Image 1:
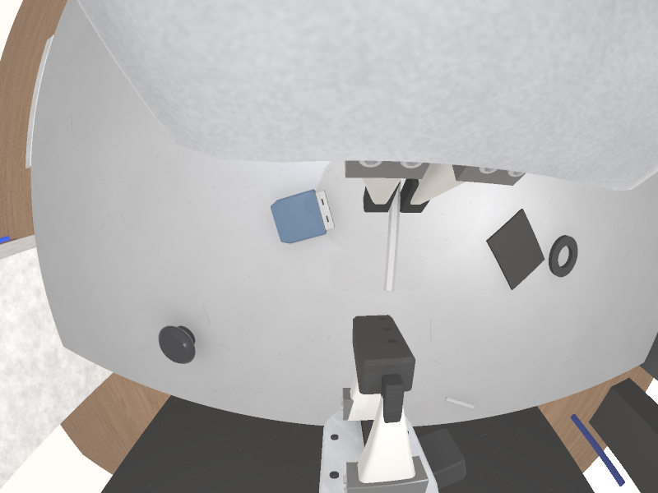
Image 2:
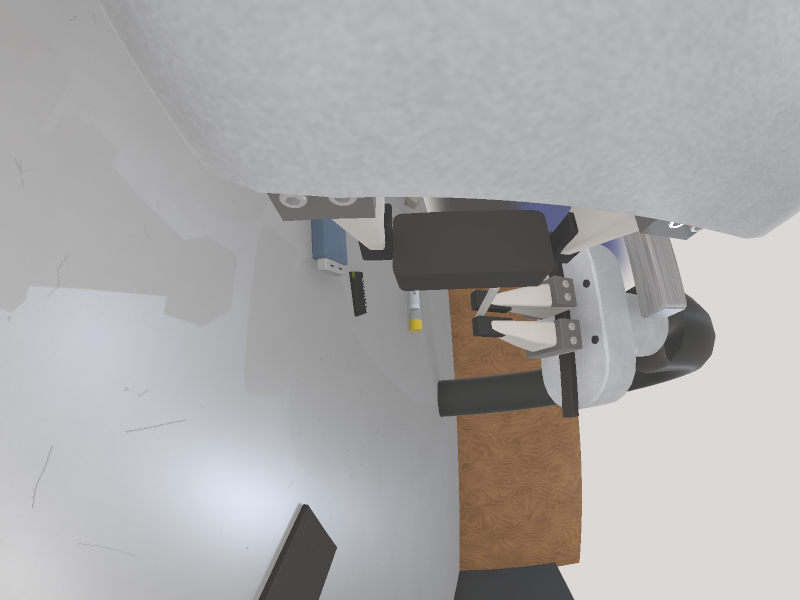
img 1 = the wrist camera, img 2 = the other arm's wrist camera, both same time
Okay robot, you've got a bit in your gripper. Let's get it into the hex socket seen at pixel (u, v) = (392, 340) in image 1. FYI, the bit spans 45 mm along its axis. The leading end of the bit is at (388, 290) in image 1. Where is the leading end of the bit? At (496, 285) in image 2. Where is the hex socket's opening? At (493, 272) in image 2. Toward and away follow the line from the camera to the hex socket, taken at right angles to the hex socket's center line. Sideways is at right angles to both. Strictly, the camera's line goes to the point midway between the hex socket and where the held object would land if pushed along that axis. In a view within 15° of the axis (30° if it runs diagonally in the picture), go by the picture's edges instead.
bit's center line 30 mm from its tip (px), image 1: (394, 213)
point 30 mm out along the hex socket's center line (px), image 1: (396, 274)
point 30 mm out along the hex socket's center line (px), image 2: (483, 298)
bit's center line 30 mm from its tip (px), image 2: (483, 309)
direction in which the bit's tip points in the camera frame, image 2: [-0.04, -0.38, -0.92]
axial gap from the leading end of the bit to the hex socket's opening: 24.9 mm
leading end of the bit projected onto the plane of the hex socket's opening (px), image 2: (506, 261)
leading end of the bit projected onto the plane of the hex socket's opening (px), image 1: (386, 346)
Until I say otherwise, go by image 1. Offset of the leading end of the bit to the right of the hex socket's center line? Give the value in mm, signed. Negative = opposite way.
-2.8
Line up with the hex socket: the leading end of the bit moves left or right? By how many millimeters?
right, 2.8 mm
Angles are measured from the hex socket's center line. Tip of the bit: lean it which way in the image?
Right
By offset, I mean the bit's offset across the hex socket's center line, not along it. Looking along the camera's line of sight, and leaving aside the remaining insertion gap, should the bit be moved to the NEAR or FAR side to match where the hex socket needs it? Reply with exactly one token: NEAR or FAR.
FAR
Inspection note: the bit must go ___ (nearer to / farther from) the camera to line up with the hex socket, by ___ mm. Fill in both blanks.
Farther from, 6.1 mm
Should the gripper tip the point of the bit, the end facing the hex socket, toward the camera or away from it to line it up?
Away from it
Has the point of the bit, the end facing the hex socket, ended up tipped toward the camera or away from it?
Toward the camera
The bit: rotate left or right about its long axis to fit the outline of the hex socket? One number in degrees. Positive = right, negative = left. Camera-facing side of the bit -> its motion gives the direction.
-18
